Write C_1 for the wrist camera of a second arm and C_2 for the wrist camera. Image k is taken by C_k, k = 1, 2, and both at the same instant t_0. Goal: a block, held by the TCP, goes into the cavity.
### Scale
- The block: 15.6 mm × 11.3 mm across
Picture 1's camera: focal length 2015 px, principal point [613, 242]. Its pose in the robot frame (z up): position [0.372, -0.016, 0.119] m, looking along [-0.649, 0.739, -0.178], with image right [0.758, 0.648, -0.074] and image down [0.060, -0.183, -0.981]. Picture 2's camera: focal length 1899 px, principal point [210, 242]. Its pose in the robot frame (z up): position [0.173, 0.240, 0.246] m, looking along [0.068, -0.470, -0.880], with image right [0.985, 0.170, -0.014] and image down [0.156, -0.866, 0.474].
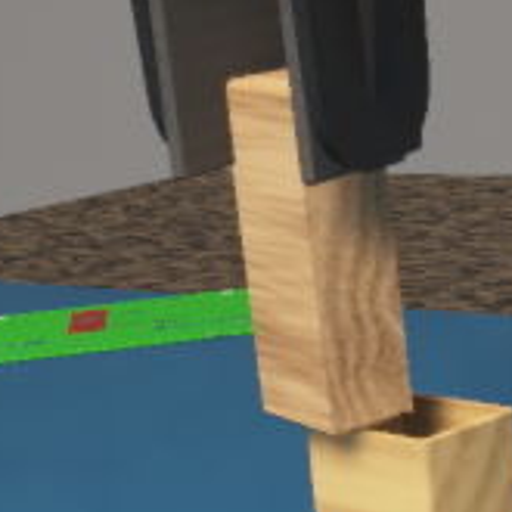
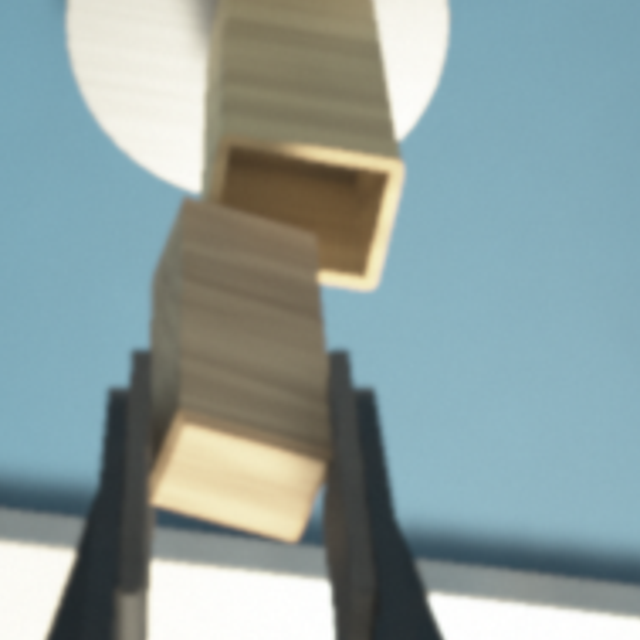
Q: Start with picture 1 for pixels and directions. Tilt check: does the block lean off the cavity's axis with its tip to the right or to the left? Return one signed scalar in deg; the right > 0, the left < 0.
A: 1

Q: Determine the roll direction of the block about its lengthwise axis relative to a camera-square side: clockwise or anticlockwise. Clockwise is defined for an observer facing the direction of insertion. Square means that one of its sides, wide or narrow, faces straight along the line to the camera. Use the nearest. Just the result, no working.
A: Anticlockwise

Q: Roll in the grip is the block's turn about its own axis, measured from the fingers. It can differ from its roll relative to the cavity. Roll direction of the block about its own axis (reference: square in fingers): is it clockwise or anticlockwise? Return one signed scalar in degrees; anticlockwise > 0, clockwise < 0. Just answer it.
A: -19

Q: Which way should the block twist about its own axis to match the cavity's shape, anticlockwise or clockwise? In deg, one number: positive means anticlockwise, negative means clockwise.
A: 9
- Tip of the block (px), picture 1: [338, 416]
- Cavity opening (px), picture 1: [410, 415]
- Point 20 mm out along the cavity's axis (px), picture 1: [395, 253]
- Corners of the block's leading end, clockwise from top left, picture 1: [275, 416], [340, 396], [403, 417], [336, 438]
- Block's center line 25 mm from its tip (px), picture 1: [314, 215]
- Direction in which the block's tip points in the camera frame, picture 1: [0.08, 0.97, 0.23]
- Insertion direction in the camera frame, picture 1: [0.07, 0.98, 0.18]
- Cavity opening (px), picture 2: [299, 213]
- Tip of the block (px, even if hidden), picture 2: [233, 251]
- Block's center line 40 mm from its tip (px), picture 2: [238, 472]
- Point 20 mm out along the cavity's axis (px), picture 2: [304, 303]
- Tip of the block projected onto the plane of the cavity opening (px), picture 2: [233, 249]
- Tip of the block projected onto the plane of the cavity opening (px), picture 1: [338, 421]
